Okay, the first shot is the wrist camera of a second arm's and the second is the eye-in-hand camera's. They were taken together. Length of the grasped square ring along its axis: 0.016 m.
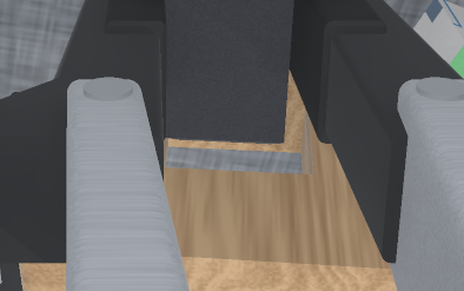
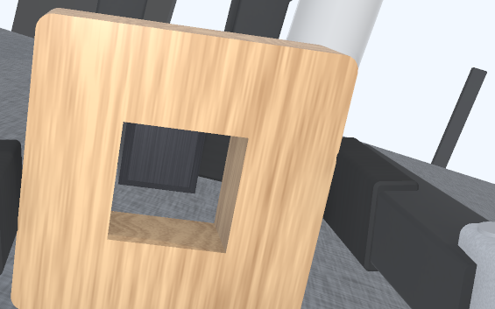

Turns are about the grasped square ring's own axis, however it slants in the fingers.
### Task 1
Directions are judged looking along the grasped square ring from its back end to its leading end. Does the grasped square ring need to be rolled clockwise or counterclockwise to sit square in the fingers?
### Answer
counterclockwise
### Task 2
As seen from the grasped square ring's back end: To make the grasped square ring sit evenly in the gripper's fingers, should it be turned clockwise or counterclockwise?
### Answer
counterclockwise
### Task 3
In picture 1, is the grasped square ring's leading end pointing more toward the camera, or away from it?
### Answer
toward
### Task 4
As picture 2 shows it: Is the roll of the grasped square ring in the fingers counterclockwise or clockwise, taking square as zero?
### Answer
clockwise
